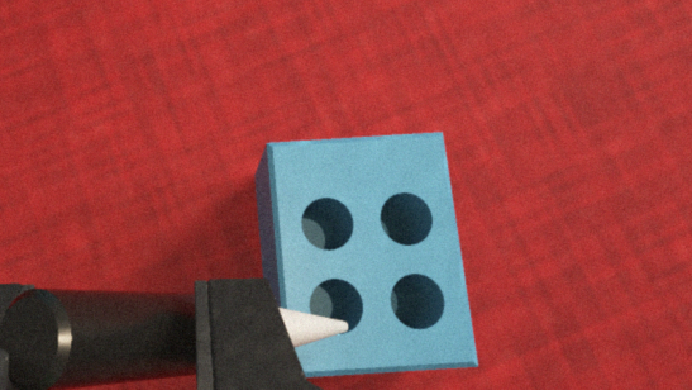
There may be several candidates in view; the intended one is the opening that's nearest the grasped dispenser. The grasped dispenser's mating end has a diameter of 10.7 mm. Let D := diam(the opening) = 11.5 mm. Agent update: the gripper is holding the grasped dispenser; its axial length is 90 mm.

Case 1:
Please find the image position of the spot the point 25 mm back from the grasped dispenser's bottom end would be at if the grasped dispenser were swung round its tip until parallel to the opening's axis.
x=365, y=330

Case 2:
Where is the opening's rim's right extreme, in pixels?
x=363, y=306

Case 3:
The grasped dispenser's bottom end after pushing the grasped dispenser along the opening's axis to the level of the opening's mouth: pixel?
x=337, y=326

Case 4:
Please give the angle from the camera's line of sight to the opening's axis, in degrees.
8.5

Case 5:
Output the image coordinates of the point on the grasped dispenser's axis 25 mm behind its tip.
x=286, y=329

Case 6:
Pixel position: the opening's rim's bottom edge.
x=337, y=334

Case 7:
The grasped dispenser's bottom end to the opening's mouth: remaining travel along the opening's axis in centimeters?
Can't tell exactly from nearly end-on: probably 0.5 to 2.5 cm. A look from the side would settle it.

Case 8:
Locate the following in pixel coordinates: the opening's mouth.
x=336, y=306

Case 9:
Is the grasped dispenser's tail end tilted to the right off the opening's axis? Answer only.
no

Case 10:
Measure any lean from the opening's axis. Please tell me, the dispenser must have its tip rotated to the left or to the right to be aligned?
To the left.

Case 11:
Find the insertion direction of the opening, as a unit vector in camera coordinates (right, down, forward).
[0.02, 0.30, 0.95]

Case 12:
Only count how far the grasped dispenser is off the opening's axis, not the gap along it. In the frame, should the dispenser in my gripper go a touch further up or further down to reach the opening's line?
up

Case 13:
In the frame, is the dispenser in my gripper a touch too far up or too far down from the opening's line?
down

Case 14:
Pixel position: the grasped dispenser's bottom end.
x=343, y=326

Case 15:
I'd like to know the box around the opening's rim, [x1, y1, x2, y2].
[309, 278, 363, 334]
